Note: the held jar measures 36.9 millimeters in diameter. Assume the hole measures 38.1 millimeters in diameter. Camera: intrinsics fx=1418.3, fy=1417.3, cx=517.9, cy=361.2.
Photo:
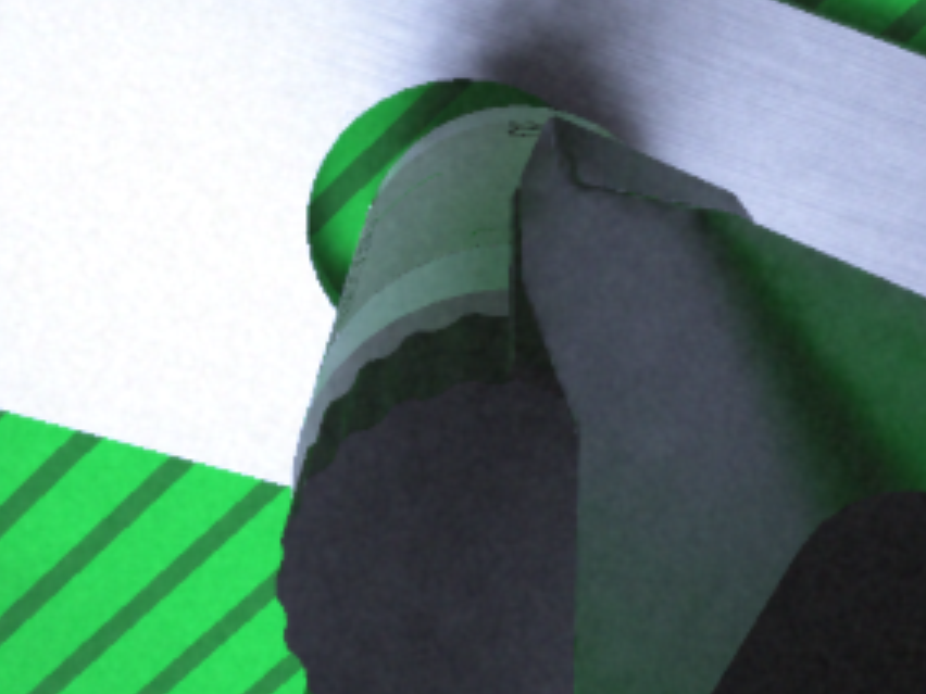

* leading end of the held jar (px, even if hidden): (519, 256)
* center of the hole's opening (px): (461, 230)
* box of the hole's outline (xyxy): [306, 78, 614, 367]
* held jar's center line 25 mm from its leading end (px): (519, 340)
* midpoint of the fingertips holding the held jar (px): (518, 415)
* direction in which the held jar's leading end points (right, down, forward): [0.00, -0.41, 0.91]
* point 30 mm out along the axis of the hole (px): (476, 334)
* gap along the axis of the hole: 9.2 mm
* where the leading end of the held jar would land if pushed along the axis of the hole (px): (513, 228)
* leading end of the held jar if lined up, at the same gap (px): (465, 258)

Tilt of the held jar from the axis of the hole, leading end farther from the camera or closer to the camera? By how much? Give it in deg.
3° farther

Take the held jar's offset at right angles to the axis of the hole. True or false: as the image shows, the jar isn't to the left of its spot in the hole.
True

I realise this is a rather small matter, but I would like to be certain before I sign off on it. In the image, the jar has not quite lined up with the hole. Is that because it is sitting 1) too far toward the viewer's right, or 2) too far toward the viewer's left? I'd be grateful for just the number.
1

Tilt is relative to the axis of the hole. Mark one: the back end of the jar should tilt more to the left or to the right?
right

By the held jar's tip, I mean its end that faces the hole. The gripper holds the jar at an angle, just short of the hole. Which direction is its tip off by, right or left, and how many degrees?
Right, 5 degrees
